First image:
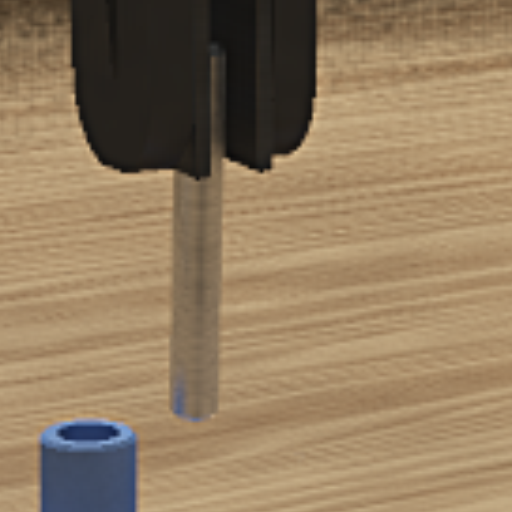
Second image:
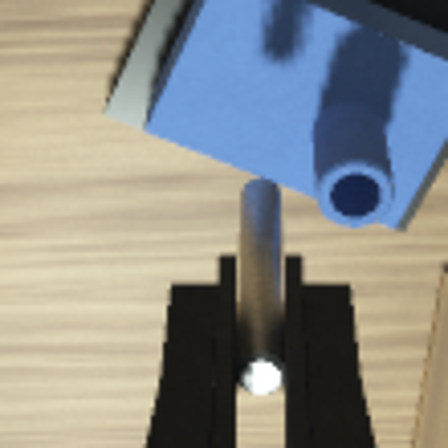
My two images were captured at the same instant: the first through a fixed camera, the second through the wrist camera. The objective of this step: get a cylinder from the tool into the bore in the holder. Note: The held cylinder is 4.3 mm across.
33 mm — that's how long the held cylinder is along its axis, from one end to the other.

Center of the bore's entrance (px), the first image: [88, 432]
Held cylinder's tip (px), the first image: [194, 414]
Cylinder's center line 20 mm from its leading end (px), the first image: [198, 194]
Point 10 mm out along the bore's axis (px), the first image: [86, 320]
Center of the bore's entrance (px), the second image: [355, 195]
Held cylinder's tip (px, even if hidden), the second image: [260, 193]
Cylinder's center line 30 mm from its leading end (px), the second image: [260, 356]
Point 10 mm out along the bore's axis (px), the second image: [361, 247]
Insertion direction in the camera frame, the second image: [0.00, -0.44, 0.90]
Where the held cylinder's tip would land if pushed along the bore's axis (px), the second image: [260, 192]
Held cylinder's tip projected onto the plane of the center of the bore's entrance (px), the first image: [194, 417]

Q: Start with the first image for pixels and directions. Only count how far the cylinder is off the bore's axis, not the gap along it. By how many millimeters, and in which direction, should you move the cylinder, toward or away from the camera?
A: 4.2 mm toward the camera

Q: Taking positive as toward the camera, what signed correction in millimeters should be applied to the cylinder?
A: +4.2 mm
